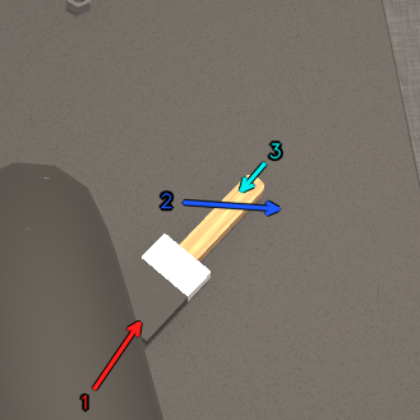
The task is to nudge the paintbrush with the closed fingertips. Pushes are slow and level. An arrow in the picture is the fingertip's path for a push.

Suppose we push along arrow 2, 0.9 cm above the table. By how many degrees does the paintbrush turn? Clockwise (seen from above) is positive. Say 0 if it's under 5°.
22
